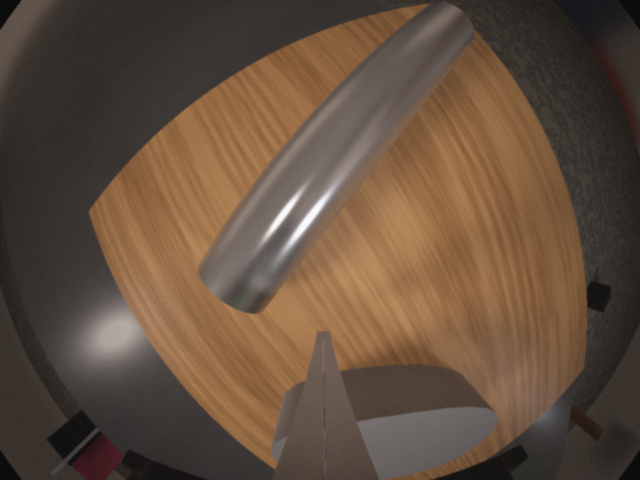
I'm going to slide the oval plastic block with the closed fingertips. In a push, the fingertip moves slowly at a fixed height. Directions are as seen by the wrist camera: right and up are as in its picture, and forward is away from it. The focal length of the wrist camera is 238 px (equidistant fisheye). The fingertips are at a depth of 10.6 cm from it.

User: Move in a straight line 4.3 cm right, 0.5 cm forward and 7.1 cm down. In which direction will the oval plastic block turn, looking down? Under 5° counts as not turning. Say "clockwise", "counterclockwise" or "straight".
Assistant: straight

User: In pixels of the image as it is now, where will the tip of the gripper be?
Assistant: (392, 426)

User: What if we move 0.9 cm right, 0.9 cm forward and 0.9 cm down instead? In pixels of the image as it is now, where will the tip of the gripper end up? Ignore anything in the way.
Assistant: (340, 343)

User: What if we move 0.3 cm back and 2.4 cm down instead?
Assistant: (323, 380)
